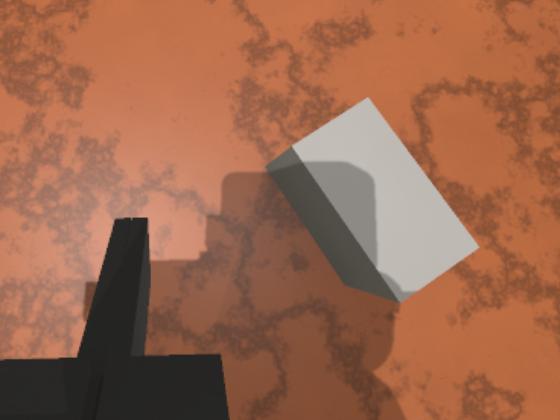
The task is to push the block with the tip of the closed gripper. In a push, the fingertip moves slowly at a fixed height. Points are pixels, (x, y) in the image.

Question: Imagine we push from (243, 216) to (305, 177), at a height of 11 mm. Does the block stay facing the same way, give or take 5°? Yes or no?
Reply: No
